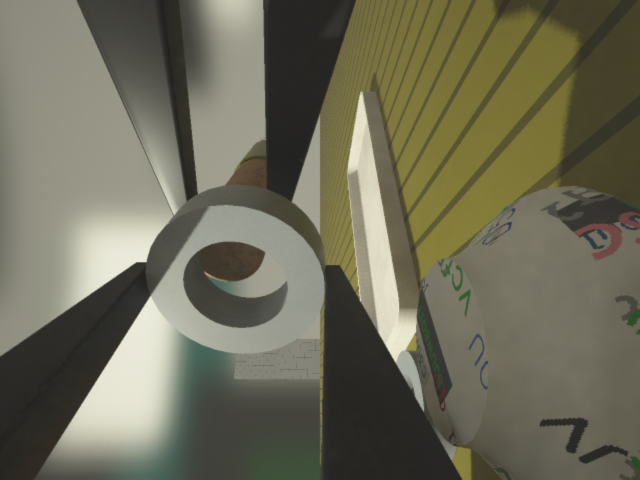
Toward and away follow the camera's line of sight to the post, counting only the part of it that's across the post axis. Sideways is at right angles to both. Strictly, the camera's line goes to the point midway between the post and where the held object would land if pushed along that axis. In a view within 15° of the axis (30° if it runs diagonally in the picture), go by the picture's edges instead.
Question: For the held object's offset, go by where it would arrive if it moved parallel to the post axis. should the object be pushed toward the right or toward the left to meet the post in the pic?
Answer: toward the left
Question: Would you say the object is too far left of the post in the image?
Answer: No
